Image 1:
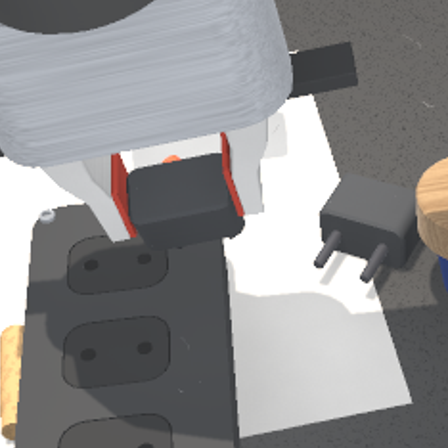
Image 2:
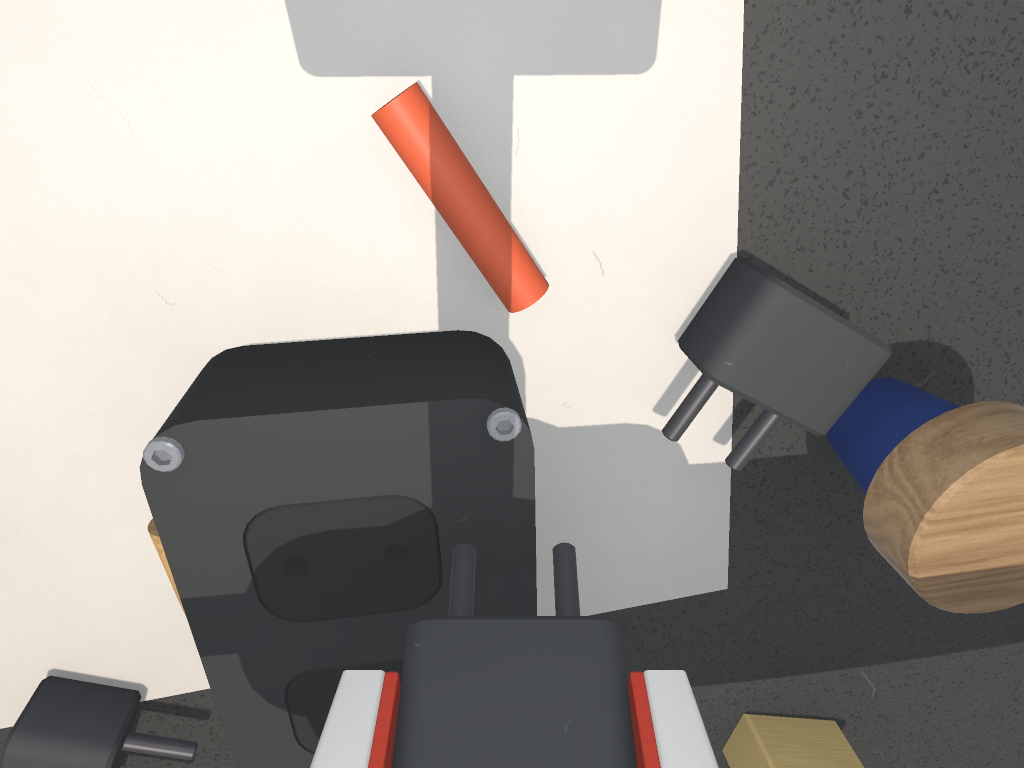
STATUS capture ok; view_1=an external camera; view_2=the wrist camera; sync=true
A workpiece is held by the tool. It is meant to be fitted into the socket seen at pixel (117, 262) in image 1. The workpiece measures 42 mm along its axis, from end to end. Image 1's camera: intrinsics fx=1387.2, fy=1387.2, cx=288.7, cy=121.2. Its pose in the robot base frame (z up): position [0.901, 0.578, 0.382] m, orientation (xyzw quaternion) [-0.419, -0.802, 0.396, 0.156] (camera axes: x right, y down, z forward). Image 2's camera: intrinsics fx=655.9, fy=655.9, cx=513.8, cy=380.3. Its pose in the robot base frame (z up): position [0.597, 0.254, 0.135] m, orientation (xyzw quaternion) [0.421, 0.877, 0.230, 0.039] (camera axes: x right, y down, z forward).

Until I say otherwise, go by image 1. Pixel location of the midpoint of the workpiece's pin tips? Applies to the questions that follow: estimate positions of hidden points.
(205, 238)

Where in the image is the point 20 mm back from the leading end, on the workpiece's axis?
(192, 214)

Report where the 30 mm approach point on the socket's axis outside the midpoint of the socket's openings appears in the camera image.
(103, 200)

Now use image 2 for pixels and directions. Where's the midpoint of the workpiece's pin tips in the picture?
(514, 547)

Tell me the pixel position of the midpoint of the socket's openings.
(346, 561)

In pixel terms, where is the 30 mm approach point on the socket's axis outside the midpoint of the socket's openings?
(326, 695)

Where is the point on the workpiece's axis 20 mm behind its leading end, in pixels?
(514, 652)

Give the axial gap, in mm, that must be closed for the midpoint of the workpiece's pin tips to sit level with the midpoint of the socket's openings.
3.8 mm

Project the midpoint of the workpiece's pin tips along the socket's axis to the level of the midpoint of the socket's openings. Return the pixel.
(511, 534)

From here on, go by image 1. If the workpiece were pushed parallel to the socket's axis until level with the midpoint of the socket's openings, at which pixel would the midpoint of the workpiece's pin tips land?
(207, 246)

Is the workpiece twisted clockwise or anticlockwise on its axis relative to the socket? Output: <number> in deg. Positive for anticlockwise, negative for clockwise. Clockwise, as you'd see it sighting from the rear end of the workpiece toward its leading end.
0

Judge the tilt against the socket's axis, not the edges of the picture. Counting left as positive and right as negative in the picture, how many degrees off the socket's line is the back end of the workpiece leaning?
10°

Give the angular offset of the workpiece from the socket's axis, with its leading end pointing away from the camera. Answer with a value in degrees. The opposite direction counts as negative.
+19

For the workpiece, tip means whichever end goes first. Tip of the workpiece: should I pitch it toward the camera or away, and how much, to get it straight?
Toward, 19°
